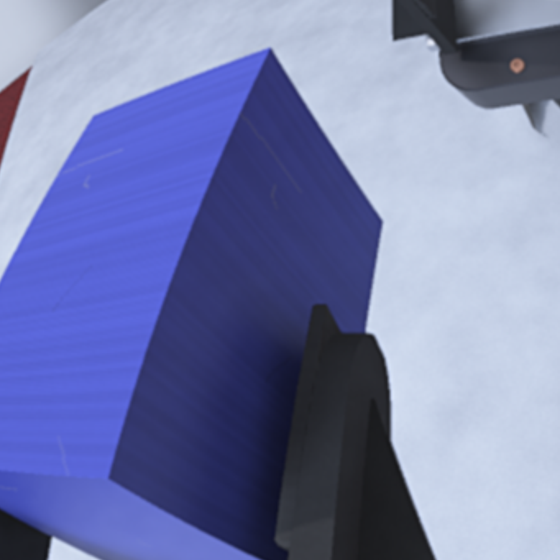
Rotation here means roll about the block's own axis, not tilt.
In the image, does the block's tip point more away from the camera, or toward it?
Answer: Away
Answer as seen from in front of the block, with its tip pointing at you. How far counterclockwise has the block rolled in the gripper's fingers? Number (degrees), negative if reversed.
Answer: -15
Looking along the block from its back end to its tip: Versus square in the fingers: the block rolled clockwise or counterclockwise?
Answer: Counterclockwise
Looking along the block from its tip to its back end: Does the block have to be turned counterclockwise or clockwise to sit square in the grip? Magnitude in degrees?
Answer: Counterclockwise, 15 degrees
